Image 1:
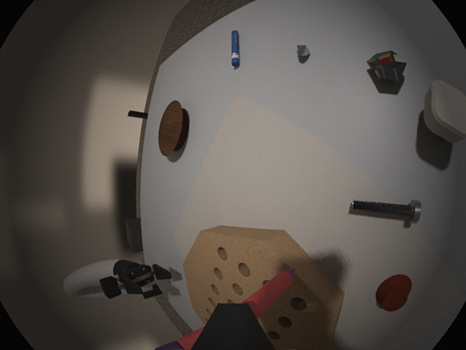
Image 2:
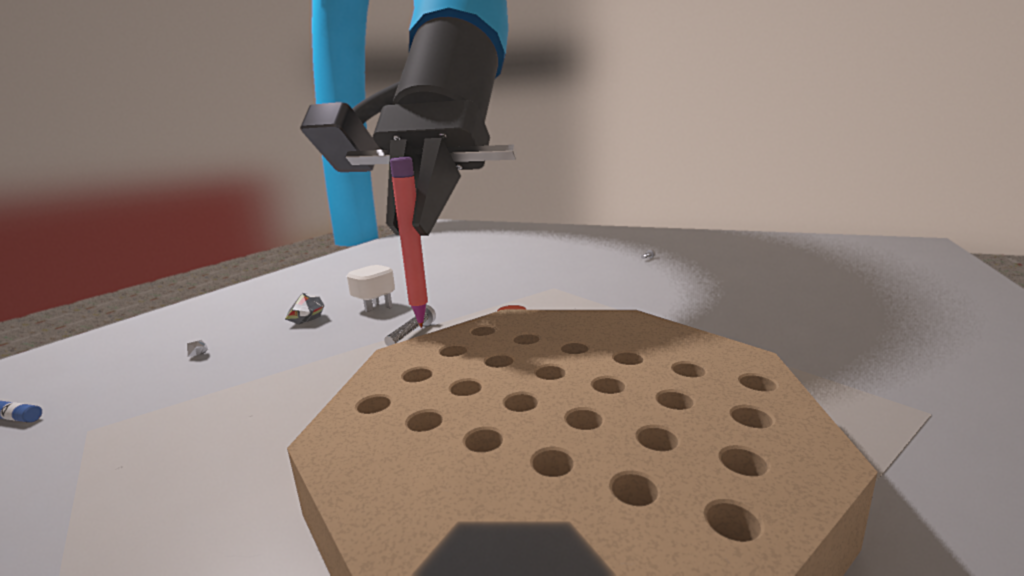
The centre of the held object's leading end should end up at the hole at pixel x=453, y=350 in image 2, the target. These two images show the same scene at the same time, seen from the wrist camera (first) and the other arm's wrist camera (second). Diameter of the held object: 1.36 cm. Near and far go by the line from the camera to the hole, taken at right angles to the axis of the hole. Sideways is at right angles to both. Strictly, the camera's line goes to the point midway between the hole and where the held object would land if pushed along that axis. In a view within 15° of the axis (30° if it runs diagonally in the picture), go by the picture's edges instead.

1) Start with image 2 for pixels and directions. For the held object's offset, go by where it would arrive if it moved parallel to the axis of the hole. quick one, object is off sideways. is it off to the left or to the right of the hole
to the left

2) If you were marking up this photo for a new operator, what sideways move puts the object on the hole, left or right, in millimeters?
Right, 19.4 mm

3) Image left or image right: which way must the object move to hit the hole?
Image right

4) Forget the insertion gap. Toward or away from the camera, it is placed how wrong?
Too far away from the camera

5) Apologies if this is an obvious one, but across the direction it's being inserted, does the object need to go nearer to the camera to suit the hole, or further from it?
nearer
